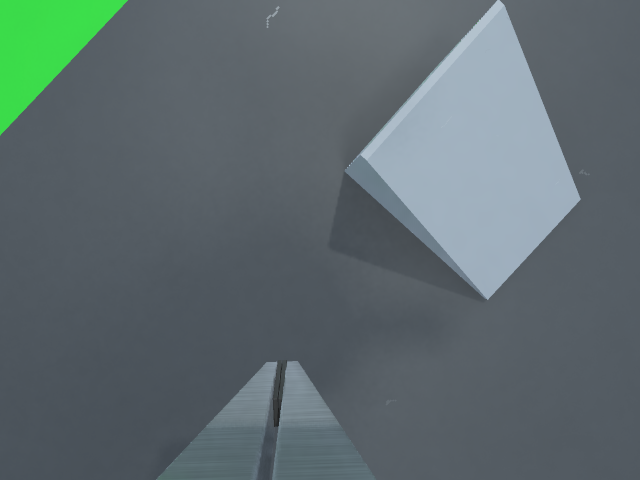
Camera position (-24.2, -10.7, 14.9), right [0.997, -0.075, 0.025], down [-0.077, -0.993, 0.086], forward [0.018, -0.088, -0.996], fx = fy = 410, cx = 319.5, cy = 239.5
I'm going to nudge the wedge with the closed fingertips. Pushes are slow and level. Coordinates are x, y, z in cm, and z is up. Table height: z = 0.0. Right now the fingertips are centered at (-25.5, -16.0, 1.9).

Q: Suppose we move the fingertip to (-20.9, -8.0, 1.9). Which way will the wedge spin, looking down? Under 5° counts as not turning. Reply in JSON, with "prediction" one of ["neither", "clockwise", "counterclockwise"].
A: {"prediction": "clockwise"}

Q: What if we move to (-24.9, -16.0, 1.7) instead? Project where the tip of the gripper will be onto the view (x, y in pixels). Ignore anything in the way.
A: (298, 368)

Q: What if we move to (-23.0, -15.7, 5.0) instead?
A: (371, 402)
